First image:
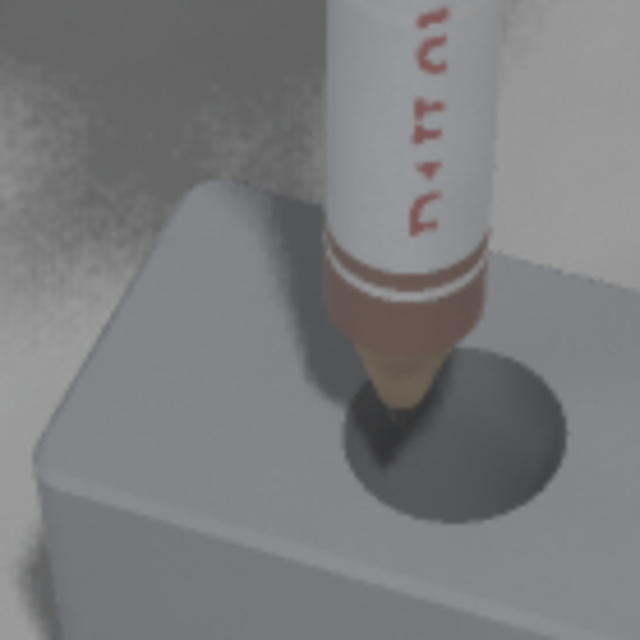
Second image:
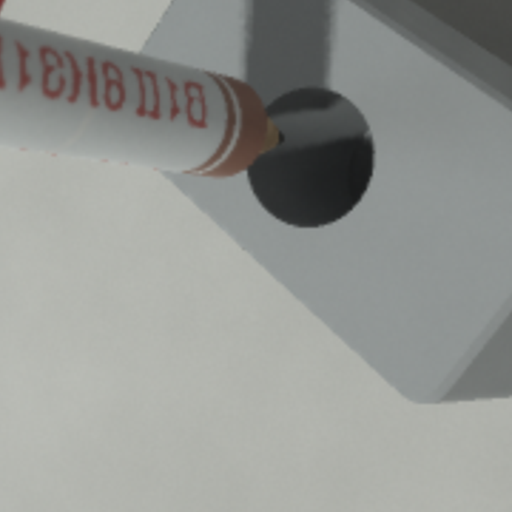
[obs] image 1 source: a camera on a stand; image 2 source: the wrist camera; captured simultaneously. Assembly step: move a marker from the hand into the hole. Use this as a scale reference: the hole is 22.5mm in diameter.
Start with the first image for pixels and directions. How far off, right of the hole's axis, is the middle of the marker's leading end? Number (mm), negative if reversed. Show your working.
Leading end at (400, 420), hole at (455, 433)
Gap along the axis ≈ 0.2 mm
Pushed straight in, it lands at (400, 421)
Its miss has a component of 54.6 px left
Scale that way ≈ 9.99 px/mm
Offset = 54.6 / 9.99 = 5.5 mm
Answer: -5.5
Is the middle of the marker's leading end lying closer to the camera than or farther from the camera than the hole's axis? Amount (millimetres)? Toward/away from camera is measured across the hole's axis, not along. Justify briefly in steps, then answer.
The first image: leading end at (400, 420), hole at (455, 433)
The second image: leading end at (280, 138), hole at (307, 156)
Let g be the gap along the axis, d the offset away from the first image's camera, and s the offset to the right in the first image
s ≈ -5.5 mm
In the first image it looks 1.3 mm out along the axis: 0.63 g + 0.78 d + 0.01 s = 1.3
In the second image it looks -2.0 mm across the axis (down is positive): -1.0 d + 0.07 s = -2.0
Solving: g = 0.2 mm, d = 1.6 mm
Answer: Farther, 1.6 mm
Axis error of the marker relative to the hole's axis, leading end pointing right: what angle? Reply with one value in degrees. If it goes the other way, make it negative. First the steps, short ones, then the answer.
Leading end at (400, 420)
50 mm back along its center line: (414, 64)
If it were straight, that would be at (388, 61)
The difference has a component of 25.4 px right
At about 11.28 px/mm, that's 25.4 / 11.28 = 2.3 mm
Its back end leans asin(2.3 / 50) = 3° that way, so its leading end points left
Answer: -3
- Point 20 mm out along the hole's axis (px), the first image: (453, 300)
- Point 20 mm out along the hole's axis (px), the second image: (241, 143)
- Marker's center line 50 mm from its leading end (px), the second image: (103, 103)
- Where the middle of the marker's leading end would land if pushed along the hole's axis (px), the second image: (280, 138)
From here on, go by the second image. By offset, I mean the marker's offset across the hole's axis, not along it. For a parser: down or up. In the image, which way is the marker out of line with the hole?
up
